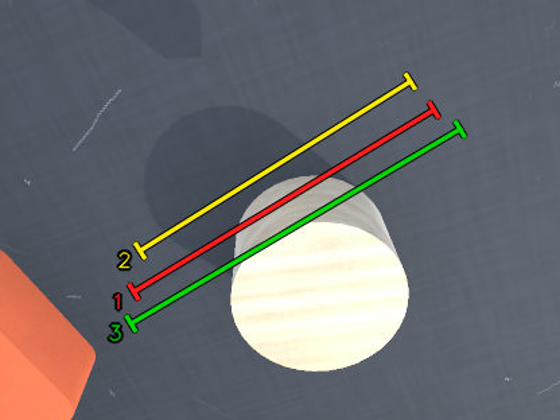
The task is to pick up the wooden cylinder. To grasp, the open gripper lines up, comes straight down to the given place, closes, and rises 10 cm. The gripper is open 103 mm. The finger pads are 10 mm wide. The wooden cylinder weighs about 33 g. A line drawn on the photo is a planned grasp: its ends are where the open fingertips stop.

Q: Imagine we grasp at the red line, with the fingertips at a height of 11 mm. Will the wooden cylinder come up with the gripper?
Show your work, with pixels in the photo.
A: Open fingertips: [133, 291] and [433, 109]
Way in: clear.
The fingers overlap it by 20 mm from their tips.
They meet a corner or a slope.
That's too steep for friction to hold.
Answer: No
